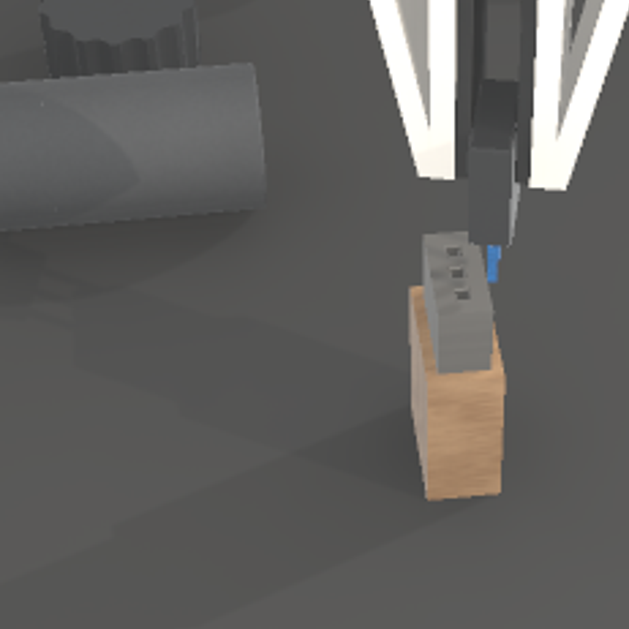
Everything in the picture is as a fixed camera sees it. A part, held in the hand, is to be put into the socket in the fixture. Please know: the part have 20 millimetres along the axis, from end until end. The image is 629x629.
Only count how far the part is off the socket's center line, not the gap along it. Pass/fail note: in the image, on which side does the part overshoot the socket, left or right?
Right

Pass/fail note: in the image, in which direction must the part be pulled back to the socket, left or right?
Left

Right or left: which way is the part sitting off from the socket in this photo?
right

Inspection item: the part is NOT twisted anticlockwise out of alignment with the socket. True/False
True

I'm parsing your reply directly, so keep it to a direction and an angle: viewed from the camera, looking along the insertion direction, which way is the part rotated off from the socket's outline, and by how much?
clockwise 15.0°

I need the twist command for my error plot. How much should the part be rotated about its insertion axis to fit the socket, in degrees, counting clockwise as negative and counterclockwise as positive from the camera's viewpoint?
15.0°
